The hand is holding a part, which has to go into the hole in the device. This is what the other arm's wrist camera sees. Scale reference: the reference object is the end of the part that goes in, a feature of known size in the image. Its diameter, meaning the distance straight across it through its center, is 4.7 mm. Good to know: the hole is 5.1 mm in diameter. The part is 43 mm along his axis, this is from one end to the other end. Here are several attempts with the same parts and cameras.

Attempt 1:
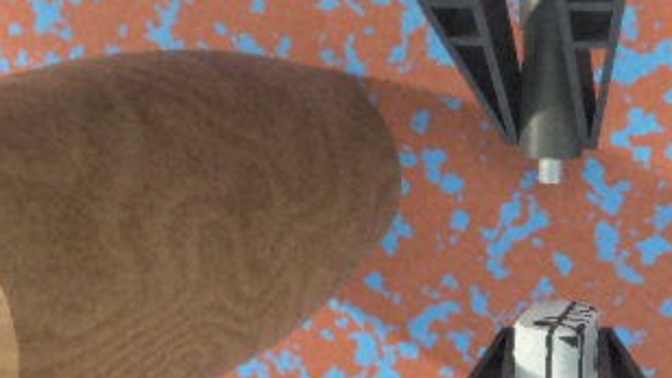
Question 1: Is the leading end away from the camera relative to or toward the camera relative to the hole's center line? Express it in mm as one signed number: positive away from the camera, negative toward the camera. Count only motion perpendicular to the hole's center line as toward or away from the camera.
0.0

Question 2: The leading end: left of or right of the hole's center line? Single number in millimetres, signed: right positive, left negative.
0.0

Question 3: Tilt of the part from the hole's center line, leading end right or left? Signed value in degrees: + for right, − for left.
0.0

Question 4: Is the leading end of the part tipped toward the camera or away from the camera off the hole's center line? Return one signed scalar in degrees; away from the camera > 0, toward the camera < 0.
0.0
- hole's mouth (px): (545, 323)

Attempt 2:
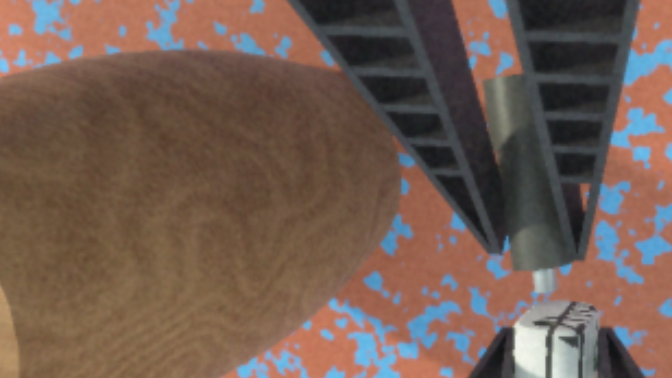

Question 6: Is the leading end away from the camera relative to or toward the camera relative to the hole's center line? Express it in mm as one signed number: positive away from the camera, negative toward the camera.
-1.1

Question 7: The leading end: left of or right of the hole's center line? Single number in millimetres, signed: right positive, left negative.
0.1

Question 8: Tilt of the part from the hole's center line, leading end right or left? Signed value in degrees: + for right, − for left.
9.5

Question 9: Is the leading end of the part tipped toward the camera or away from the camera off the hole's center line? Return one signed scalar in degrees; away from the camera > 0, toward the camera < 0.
-3.6
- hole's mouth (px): (545, 323)

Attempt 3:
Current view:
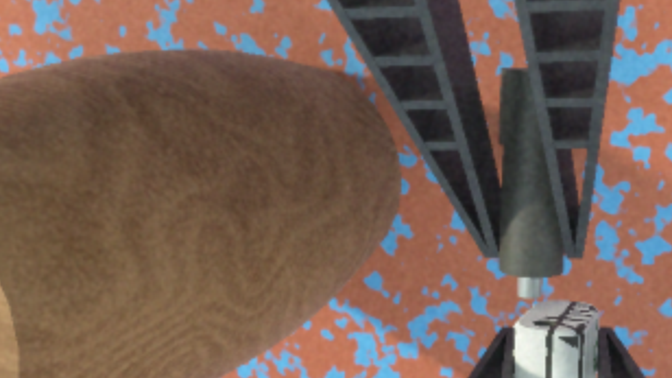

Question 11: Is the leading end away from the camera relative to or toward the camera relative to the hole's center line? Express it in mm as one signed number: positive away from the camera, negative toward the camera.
-8.9

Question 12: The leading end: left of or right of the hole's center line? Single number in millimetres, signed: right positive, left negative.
-3.2

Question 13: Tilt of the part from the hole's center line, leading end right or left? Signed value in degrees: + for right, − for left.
-0.6

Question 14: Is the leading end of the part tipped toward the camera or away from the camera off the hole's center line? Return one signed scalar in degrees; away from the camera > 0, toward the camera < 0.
2.4
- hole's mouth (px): (545, 323)

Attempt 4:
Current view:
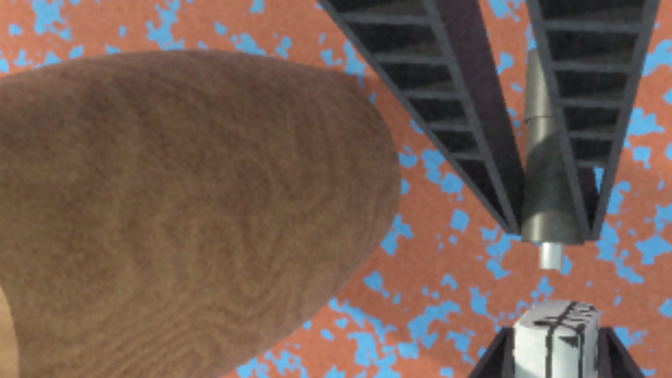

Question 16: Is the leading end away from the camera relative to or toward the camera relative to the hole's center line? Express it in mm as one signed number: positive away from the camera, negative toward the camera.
-3.5

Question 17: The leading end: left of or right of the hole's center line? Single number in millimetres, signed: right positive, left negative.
0.8

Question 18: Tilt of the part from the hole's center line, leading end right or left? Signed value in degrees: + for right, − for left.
-1.0

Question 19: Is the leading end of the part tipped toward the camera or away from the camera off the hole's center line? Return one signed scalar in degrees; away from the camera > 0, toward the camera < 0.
-12.5
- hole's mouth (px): (545, 323)

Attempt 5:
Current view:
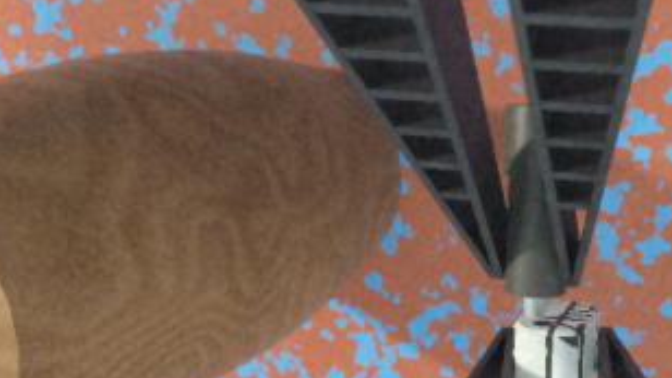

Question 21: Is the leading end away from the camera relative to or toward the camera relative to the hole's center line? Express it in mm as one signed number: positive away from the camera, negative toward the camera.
2.1

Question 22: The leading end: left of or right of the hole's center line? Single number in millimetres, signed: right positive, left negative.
-2.2

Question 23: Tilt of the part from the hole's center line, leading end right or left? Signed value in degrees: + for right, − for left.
0.0

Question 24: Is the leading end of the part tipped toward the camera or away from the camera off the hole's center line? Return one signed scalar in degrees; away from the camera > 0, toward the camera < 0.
0.0
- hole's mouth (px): (545, 323)

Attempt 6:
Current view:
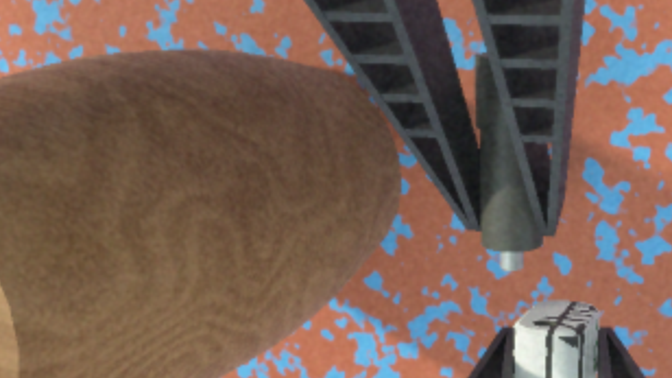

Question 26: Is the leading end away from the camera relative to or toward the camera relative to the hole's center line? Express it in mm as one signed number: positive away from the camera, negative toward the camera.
3.3

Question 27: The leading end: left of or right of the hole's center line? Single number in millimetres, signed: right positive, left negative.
-7.1

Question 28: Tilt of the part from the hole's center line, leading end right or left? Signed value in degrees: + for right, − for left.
1.5

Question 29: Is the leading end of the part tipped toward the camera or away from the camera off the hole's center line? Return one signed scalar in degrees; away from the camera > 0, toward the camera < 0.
6.7
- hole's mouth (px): (545, 323)

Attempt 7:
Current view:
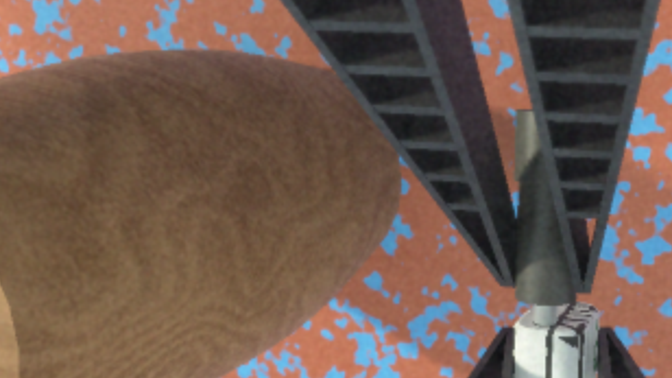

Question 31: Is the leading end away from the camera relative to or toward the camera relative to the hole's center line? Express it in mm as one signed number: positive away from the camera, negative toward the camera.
0.0

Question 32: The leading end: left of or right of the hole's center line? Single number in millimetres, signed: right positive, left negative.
0.0

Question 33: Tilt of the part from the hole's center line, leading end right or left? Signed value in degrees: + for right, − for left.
0.1

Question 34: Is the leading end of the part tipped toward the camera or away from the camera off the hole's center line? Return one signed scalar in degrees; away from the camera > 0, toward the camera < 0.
0.4
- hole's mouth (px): (545, 323)

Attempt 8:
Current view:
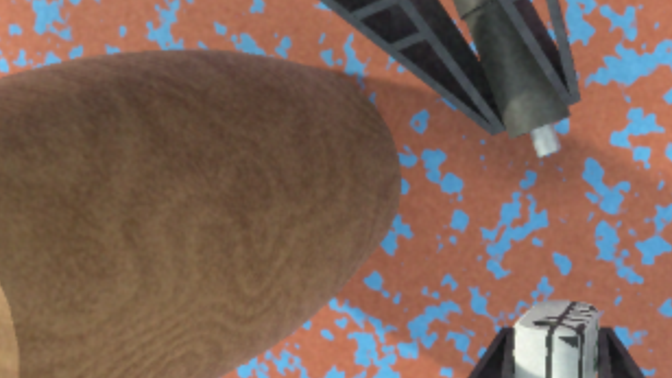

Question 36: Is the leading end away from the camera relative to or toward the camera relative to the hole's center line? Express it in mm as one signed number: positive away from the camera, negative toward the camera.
-6.0

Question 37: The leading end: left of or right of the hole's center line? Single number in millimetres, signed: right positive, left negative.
-0.2

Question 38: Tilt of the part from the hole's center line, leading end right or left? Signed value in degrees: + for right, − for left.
22.7

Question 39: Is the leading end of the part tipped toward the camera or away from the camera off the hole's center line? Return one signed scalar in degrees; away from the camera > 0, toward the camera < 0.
-4.0
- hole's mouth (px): (545, 323)
